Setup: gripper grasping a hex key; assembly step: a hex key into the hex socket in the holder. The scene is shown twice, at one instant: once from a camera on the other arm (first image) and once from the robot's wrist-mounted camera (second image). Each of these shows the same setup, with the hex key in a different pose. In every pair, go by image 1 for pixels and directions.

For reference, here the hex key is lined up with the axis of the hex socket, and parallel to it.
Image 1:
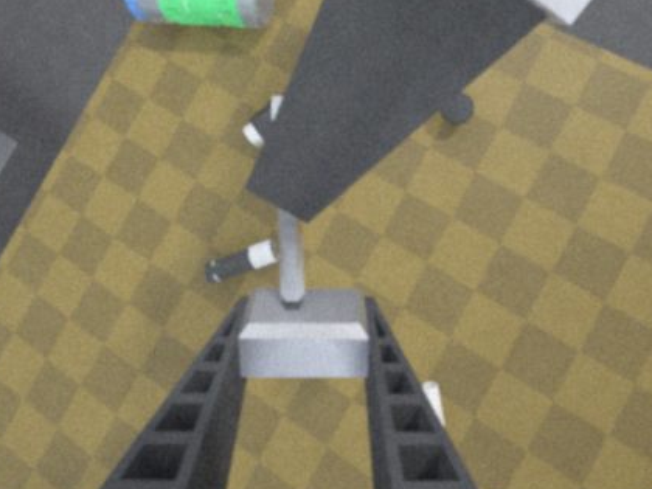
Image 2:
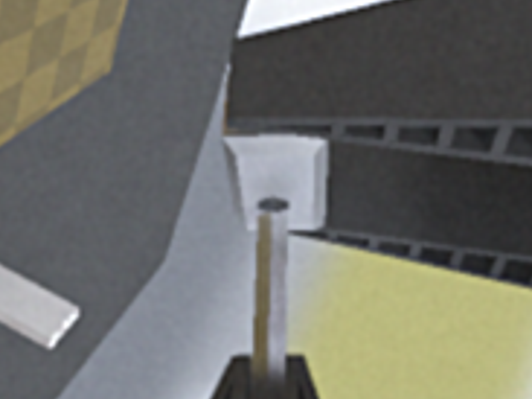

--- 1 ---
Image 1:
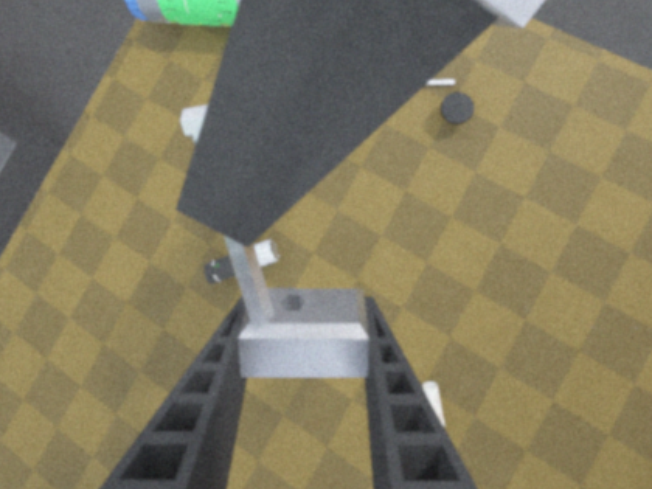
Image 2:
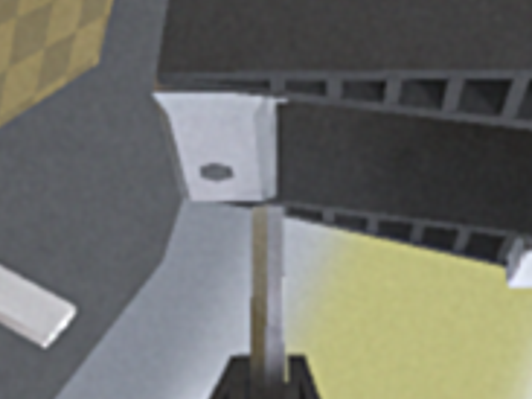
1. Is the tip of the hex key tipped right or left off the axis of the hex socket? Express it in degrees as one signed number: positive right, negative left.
11
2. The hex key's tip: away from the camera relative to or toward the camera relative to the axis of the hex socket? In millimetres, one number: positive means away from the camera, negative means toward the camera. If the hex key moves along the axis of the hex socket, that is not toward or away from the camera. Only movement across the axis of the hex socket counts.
-8.0
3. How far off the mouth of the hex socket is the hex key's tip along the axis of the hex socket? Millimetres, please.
3.6 mm

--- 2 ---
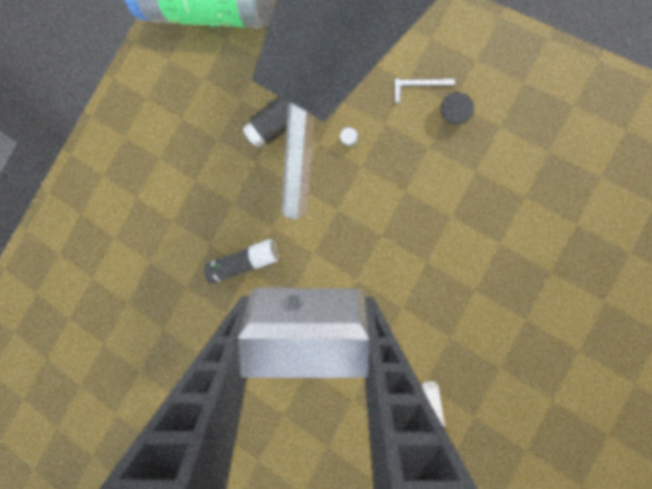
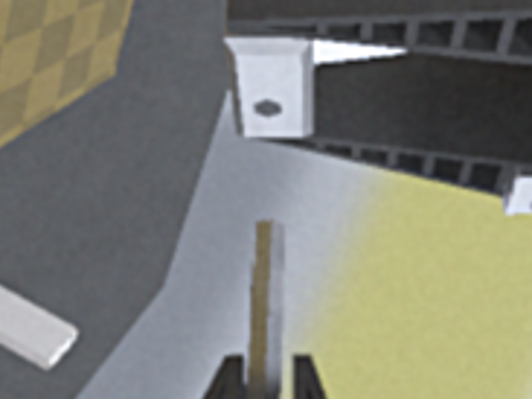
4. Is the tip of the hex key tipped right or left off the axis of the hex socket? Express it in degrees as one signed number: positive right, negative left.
-5
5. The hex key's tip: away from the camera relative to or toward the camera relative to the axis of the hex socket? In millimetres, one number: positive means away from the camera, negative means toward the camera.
-1.5
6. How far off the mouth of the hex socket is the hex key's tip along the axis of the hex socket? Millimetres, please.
29.5 mm

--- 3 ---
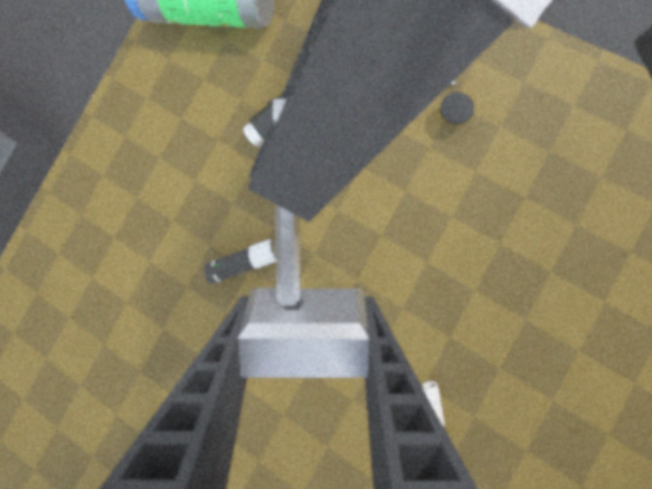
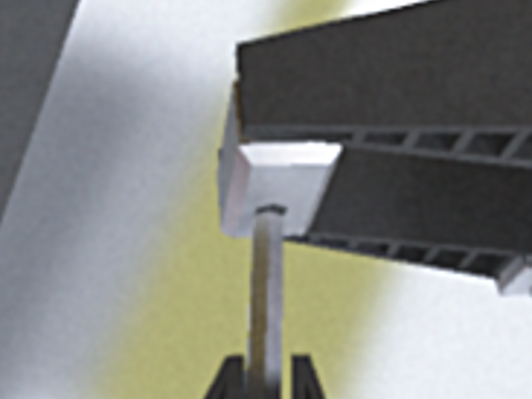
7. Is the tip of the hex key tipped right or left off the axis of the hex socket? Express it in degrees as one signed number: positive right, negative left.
-1
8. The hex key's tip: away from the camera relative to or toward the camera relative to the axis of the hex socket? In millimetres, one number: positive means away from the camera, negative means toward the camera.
0.5
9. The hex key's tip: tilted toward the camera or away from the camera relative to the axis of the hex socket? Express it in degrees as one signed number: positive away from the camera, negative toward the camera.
-7
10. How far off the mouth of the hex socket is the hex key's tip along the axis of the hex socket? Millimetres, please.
0.5 mm

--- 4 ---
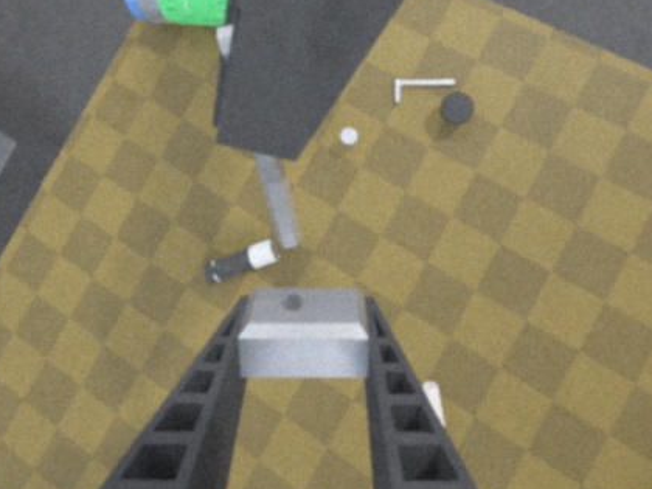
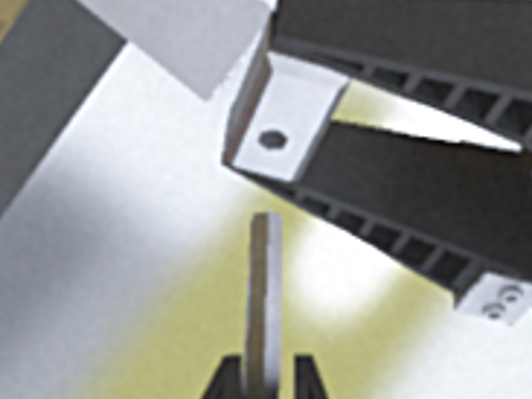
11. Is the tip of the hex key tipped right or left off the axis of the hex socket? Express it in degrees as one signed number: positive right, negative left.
11
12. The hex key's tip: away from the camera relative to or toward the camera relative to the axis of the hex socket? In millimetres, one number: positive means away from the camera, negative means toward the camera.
0.0
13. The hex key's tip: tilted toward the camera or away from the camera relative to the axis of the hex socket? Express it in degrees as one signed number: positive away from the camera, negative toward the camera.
5
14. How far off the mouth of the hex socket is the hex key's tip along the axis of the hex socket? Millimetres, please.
20.3 mm
